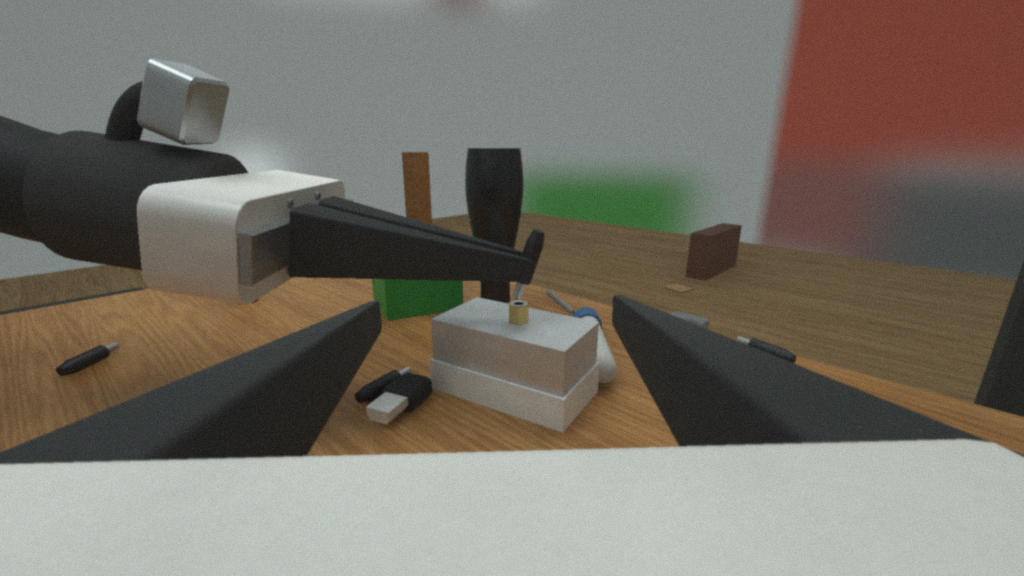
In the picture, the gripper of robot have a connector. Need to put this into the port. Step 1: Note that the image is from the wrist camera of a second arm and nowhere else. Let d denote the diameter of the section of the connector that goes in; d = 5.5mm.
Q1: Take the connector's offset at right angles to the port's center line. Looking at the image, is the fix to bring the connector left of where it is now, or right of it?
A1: The fix is to bring it right.
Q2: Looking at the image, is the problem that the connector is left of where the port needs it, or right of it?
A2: It's left of it.
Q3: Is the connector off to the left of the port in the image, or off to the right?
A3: It's off to the left.
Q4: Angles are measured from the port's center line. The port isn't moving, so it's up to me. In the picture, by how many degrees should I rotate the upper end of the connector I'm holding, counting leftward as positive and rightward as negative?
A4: 17°
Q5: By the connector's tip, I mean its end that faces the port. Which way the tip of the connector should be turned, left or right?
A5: It should be turned to the right.
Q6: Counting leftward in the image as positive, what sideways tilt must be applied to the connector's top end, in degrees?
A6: 17°
